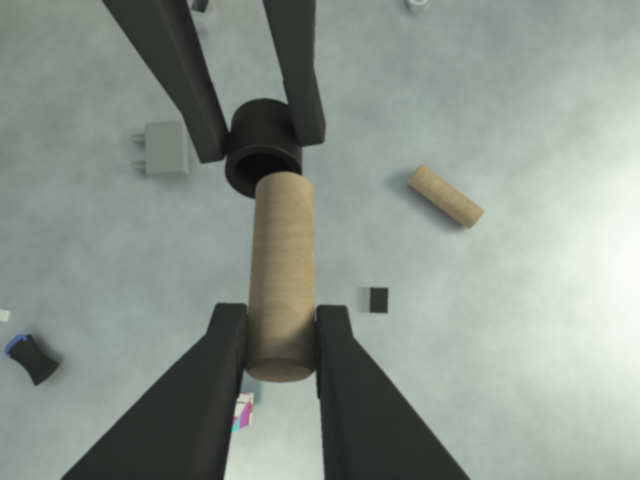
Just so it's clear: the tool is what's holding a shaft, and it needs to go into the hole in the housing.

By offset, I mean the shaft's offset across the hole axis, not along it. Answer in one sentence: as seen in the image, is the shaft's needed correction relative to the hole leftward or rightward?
Its needed correction is leftward.
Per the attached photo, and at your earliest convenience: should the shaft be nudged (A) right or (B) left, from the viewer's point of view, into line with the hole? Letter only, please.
B
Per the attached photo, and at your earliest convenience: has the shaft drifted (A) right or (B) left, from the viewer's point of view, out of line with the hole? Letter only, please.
A
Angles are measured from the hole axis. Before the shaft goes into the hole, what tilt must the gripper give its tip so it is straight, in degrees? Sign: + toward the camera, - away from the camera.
-6°
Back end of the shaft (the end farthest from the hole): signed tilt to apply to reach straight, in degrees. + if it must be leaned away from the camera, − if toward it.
-6°
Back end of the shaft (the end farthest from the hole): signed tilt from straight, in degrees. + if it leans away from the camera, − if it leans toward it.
6°
